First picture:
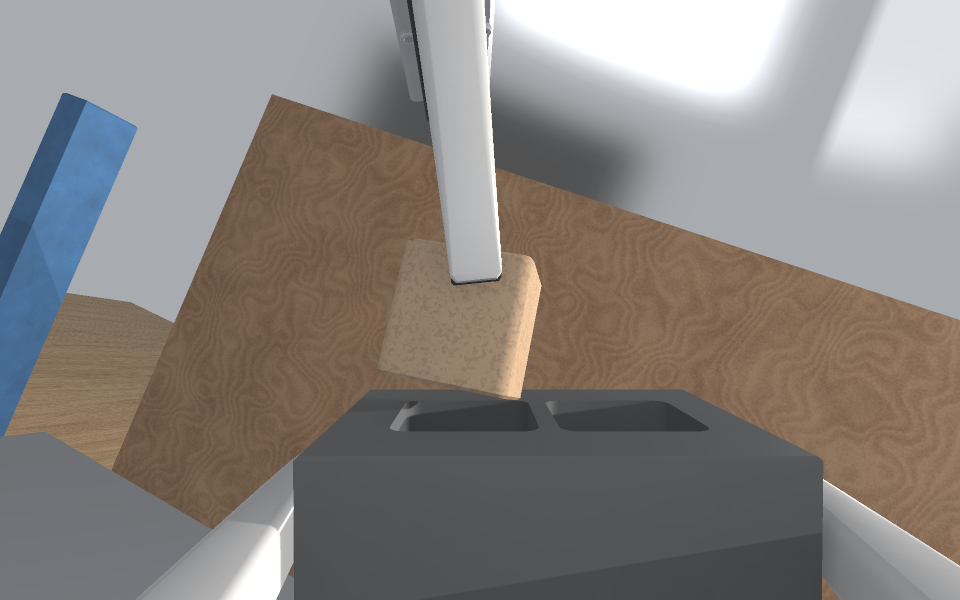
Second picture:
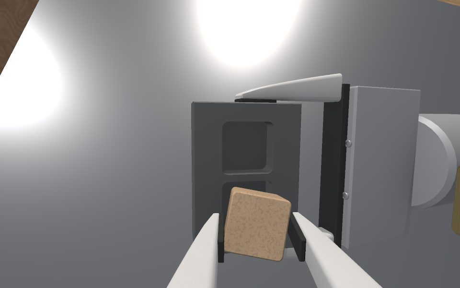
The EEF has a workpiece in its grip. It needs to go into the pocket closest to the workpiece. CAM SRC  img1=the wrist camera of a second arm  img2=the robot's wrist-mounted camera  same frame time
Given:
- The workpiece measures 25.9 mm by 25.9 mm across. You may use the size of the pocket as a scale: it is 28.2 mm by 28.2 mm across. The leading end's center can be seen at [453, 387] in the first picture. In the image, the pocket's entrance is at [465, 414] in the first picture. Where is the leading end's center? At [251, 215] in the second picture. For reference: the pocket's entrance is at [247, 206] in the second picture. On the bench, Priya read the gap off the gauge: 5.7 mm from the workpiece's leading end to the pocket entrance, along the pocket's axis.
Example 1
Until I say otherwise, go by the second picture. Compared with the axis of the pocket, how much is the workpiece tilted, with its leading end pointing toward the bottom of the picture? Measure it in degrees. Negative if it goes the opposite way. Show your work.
Leading end at [251, 215]
20 mm back along its center line: [255, 222]
If it were straight, that would be at [263, 231]
The difference has a component of 8.6 px toward the top of the picture
At about 2.13 px/mm, that's 8.6 / 2.13 = 4.0 mm
Its rear end leans asin(4.0 / 20) = 12° that way, so its leading end points toward the bottom of the picture
So: 12
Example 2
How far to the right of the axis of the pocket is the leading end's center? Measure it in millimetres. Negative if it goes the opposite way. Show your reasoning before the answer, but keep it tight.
Leading end at [251, 215], pocket at [247, 206]
Gap along the axis ≈ 5.7 mm
Pushed straight in, it lands at [249, 211]
Its miss has a component of 1.6 px right
Scale that way ≈ 1.78 px/mm
Offset = 1.6 / 1.78 = 0.9 mm
So: 0.9
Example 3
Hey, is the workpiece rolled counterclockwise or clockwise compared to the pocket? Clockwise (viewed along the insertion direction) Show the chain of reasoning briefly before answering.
Across its leading end, its midline runs from [228, 210] to [274, 219]
Matched to the pocket, that would run from [228, 215] to [275, 214]
So it's rolled about 11° clockwise
So: Clockwise
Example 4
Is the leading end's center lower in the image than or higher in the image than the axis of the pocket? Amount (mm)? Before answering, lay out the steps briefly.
Leading end at [251, 215], pocket at [247, 206]
Gap along the axis ≈ 5.7 mm
Pushed straight in, it lands at [249, 211]
Its miss has a component of 4.7 px toward the bottom of the picture
Scale that way ≈ 1.78 px/mm
Offset = 4.7 / 1.78 = 2.6 mm
So: Lower, 2.6 mm
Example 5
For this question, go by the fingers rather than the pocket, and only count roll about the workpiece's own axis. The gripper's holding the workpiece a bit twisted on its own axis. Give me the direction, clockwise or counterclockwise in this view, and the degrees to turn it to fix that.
Counterclockwise, 11°
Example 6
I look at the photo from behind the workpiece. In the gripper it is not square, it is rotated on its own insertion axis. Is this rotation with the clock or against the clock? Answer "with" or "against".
with
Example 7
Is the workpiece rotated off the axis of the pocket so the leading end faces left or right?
Right
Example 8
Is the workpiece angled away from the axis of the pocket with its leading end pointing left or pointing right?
Right
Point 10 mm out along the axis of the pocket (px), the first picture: [465, 366]
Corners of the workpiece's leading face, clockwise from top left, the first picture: [376, 372], [414, 378], [517, 400], [503, 398]
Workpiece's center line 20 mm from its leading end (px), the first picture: [472, 294]
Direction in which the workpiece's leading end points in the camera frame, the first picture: [-0.20, 0.97, -0.15]
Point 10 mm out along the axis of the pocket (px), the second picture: [252, 213]
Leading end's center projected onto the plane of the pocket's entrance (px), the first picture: [453, 415]
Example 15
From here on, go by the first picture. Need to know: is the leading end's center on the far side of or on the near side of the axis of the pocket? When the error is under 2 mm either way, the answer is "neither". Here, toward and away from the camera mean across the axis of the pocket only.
neither
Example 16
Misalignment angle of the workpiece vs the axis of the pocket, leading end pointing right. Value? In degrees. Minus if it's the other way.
-12
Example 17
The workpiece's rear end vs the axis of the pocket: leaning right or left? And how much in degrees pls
Right, 12°
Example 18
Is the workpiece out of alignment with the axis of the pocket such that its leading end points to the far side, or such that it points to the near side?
Near side
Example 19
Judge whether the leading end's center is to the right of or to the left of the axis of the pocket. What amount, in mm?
Left, 2.7 mm
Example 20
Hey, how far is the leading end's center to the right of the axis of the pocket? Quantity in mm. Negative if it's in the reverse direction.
-2.7
